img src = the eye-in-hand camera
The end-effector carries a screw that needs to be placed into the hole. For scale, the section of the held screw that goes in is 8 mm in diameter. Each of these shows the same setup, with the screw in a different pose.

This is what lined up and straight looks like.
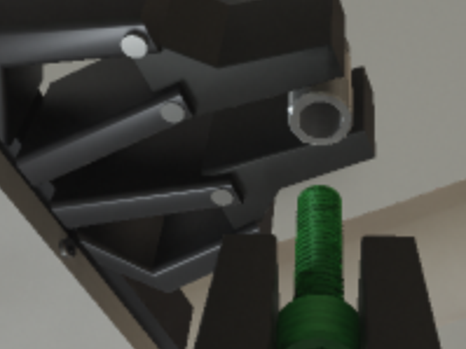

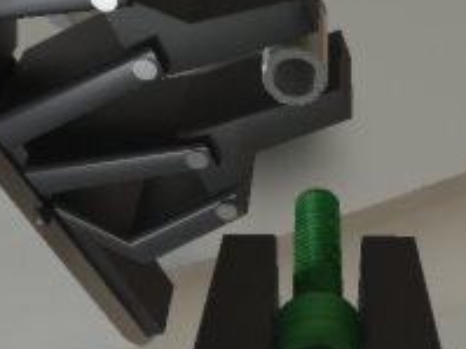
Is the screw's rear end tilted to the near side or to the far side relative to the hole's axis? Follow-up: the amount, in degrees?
near side, 1 degree
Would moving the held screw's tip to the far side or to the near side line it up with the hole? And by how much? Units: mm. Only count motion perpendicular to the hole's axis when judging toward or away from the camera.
near side, 7.9 mm
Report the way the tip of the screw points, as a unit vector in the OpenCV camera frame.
[-0.02, -0.68, 0.73]
